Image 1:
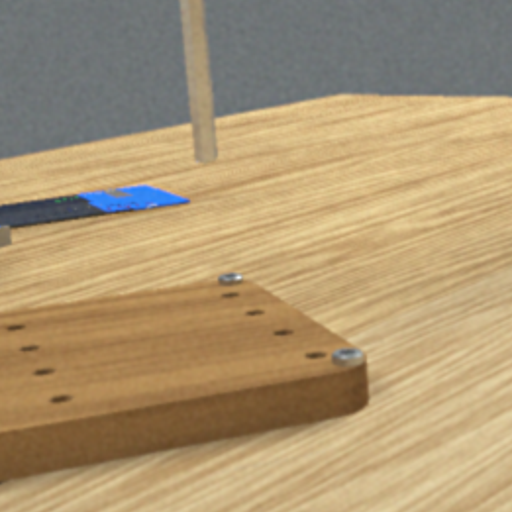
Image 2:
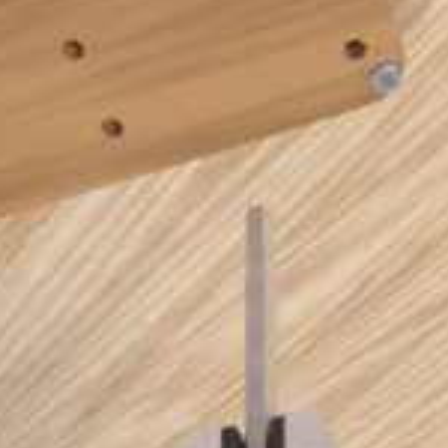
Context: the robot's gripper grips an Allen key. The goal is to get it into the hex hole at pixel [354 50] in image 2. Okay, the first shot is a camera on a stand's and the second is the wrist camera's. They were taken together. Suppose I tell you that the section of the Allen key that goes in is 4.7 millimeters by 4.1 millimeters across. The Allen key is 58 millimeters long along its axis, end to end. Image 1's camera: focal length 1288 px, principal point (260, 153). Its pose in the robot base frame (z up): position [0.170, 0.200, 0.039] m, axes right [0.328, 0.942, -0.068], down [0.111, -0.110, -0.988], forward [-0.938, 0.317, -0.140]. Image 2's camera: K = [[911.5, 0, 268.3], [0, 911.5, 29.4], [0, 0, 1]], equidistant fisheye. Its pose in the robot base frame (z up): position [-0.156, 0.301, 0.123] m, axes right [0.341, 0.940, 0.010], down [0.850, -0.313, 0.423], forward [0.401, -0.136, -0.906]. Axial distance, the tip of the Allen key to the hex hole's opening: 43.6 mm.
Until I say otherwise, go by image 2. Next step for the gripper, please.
Tilt the Allen key's rear end 14 deg towards the camera, pivoting on its tip. Twist it 3 deg counterclockwise, as seen from its rear end. Shift the Allen key 19.8 mm right and 5.4 mm towards the camera. Then guide it straight in.
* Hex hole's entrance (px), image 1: (315, 354)
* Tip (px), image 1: (206, 159)
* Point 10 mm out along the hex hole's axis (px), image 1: (312, 308)
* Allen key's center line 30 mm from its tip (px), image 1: (193, 13)
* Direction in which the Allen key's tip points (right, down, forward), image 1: [0.07, 0.92, 0.38]
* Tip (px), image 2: (260, 211)
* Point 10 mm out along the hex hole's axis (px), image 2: (359, 73)
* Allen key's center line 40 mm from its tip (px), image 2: (261, 434)
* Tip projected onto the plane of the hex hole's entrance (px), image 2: (259, 84)
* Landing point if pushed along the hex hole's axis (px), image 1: (222, 371)
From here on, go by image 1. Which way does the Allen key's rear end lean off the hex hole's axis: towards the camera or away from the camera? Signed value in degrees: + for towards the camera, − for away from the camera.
14
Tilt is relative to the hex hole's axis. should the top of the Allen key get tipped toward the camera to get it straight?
no
